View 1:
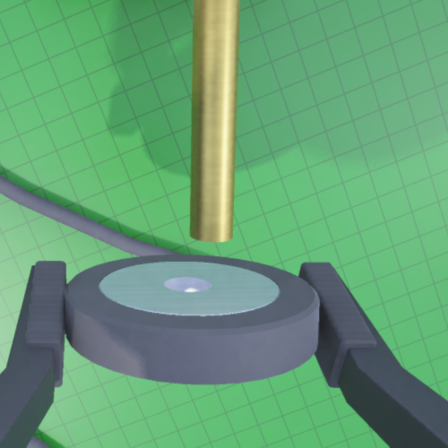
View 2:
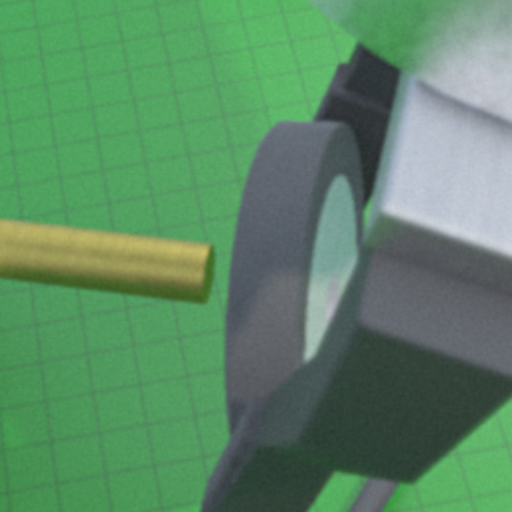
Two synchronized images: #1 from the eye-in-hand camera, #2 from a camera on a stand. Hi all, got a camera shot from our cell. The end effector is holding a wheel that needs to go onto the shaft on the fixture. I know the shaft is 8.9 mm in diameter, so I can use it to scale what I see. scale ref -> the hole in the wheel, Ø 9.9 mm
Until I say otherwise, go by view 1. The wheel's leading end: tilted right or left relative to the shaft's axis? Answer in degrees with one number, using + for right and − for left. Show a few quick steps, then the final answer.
Leading end at (187, 284)
10 mm back along its center line: (187, 330)
If it were straight, that would be at (186, 328)
The difference has a component of 0.7 px right
At about 4.78 px/mm, that's 0.7 / 4.78 = 0.1 mm
Its back end leans asin(0.1 / 10) = 1° that way, so its leading end points left
Answer: -1

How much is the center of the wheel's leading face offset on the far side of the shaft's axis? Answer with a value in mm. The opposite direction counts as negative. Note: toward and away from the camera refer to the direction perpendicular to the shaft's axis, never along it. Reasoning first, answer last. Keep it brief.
View 1: leading end at (187, 284), shaft at (211, 235)
View 2: leading end at (267, 303), shaft at (208, 274)
Let g be the gap along the axis, d the offset away from view 1's camera, and s the offset to the right in view 1
s ≈ -4.7 mm
In view 1 it looks 10.3 mm out along the axis: 0.96 g - 0.3 d - 0.01 s = 10.3
In view 2 it looks 8.8 mm out along the axis: 0.98 g + 0.16 d + 0.08 s = 8.8
Solving: g = 9.8 mm, d = -2.8 mm
Answer: -2.8

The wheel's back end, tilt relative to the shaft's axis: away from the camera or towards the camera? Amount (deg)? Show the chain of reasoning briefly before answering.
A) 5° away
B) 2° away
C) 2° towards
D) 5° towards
Leading end at (187, 284)
10 mm back along its center line: (187, 330)
If it were straight, that would be at (186, 328)
The difference has a component of 1.8 px towards the camera
At about 2.14 px/mm, that's 1.8 / 2.14 = 0.8 mm
Its back end leans asin(0.8 / 10) = 5° that way, so its leading end points away from the camera
Answer: D

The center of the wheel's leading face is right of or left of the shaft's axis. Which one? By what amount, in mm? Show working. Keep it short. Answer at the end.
Leading end at (187, 284), shaft at (211, 235)
Gap along the axis ≈ 9.8 mm
Pushed straight on, it lands at (188, 239)
Its miss has a component of 22.9 px left
Scale that way ≈ 4.9 px/mm
Offset = 22.9 / 4.9 = 4.7 mm
Answer: Left, 4.7 mm
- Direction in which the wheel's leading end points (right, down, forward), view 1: [-0.02, -0.99, -0.12]
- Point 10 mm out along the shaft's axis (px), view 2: (276, 282)
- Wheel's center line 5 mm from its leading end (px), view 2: (302, 305)
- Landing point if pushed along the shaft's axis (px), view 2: (200, 294)
